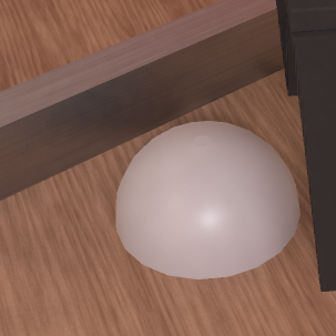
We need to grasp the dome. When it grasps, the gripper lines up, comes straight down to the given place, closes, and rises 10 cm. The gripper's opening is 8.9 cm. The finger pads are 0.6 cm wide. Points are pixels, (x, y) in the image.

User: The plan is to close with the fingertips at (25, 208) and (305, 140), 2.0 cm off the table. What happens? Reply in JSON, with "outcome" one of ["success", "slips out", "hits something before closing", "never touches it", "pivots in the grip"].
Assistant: {"outcome": "slips out"}
